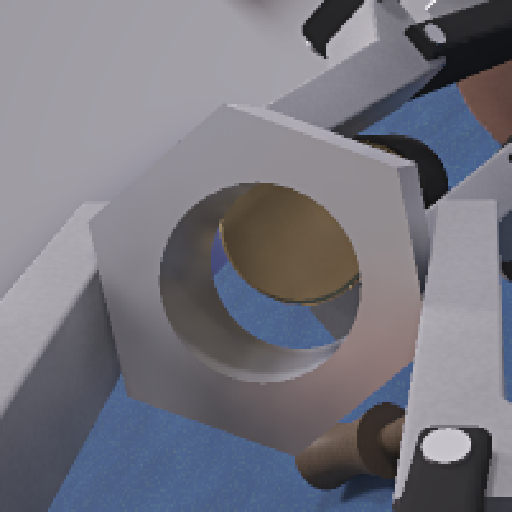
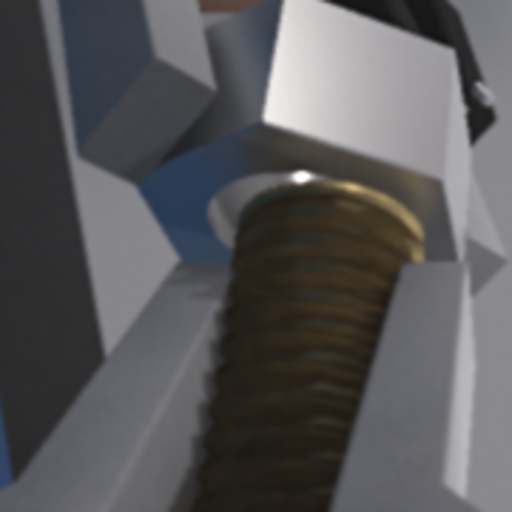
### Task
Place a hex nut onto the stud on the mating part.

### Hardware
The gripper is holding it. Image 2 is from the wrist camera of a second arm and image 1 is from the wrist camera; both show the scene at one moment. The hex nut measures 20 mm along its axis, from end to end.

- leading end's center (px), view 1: [298, 263]
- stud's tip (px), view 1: [297, 225]
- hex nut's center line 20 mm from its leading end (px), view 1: [261, 283]
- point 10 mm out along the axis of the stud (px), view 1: [280, 231]
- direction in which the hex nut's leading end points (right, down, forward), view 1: [0.01, -0.12, 0.99]
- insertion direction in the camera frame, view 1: [0.01, -0.12, 0.99]
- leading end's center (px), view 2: [307, 228]
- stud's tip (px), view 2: [333, 228]
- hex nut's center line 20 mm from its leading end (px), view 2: [324, 106]
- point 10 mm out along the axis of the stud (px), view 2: [341, 164]
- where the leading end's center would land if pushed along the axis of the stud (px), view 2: [305, 241]
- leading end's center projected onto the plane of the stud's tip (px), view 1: [301, 261]
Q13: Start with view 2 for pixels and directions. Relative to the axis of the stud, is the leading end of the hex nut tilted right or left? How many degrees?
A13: 0 degrees
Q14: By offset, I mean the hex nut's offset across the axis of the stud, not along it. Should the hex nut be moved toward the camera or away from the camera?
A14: toward the camera
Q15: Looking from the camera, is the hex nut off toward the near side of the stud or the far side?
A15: Far side
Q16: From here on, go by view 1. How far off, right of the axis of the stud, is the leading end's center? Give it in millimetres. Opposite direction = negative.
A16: 0.4
